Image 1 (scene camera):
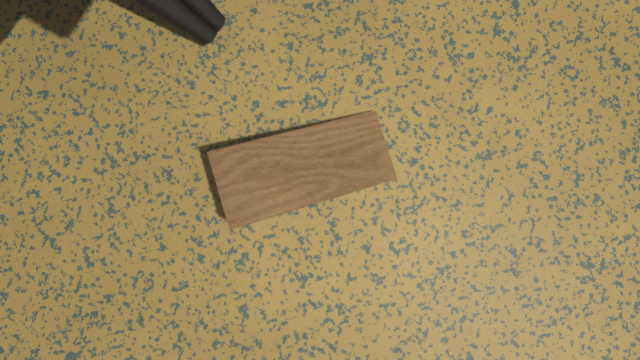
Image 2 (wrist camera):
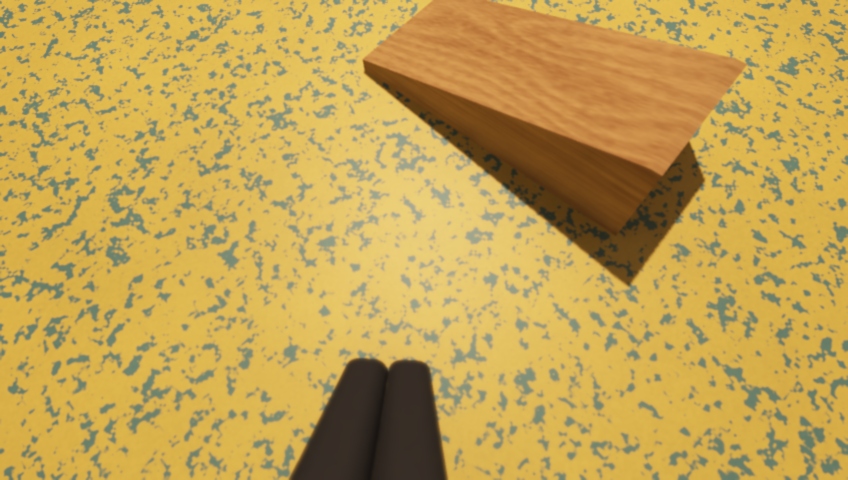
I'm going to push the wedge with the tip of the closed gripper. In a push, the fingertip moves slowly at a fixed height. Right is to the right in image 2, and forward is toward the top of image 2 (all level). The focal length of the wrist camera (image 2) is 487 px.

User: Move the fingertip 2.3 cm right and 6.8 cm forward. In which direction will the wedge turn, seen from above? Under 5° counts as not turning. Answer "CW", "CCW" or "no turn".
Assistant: CW

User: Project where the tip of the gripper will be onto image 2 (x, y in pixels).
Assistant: [504, 63]

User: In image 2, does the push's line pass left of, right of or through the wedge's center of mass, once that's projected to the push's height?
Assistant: Left of it

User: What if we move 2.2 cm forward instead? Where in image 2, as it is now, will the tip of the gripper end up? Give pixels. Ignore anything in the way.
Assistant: [393, 257]
